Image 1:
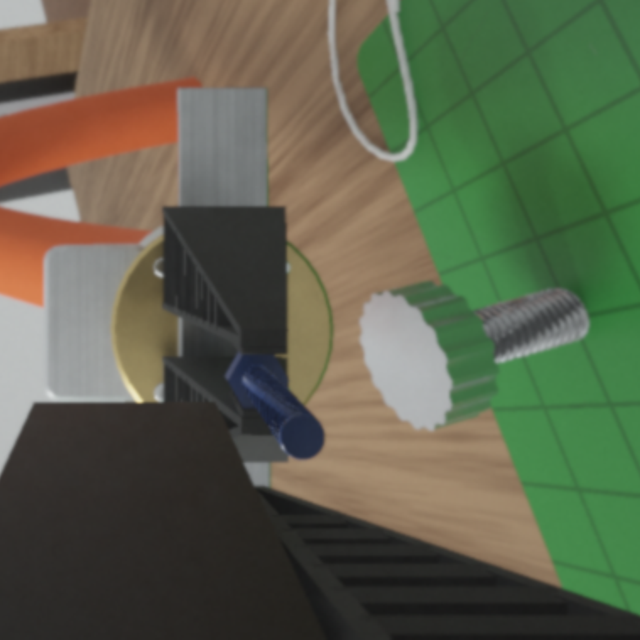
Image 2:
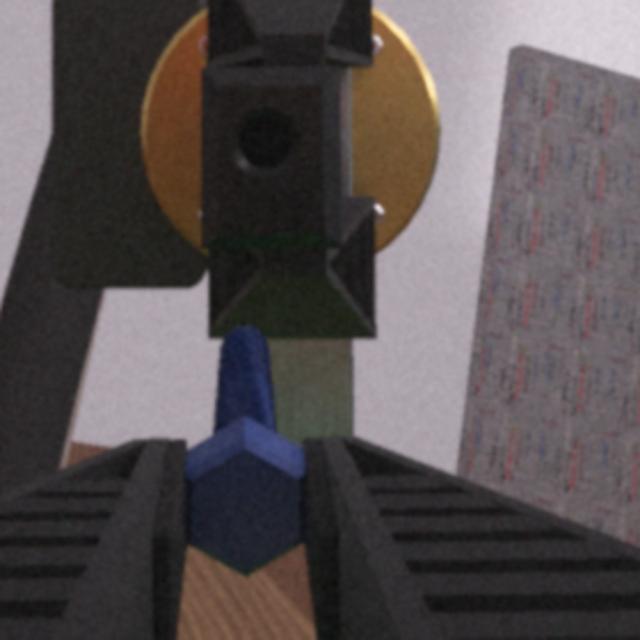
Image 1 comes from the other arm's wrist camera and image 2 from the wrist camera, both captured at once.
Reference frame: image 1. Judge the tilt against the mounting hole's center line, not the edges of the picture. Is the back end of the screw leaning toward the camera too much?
No
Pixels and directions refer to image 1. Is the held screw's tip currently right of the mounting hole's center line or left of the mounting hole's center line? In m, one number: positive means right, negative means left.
+0.0240
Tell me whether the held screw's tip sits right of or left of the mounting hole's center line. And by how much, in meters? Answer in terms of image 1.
right, 0.0240 m
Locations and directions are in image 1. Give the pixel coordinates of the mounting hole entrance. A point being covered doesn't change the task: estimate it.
x=108, y=459
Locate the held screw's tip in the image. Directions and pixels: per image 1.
x=302, y=437
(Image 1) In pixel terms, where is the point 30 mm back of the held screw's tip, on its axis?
x=261, y=384
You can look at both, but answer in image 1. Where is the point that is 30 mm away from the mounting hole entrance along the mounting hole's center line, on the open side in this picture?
x=112, y=392
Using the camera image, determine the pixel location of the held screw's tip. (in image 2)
x=244, y=350
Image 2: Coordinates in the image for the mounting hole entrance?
x=265, y=142
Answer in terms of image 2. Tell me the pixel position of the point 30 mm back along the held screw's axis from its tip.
x=245, y=466
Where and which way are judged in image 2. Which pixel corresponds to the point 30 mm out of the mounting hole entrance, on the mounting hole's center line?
x=258, y=162
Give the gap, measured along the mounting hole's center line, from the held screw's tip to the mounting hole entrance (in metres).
0.0003 m
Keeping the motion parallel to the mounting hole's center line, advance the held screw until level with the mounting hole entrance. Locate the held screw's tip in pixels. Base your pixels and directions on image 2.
x=244, y=349
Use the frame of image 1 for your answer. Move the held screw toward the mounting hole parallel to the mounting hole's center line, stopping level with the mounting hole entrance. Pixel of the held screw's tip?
x=303, y=438
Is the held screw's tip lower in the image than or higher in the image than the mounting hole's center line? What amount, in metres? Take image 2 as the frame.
lower, 0.0244 m
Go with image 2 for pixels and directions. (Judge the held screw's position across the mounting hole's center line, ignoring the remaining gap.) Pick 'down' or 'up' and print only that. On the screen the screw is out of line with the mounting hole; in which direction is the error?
down
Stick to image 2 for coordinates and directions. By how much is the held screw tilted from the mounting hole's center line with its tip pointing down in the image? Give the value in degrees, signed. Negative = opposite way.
-2
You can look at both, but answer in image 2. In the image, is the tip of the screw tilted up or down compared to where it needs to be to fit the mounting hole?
up
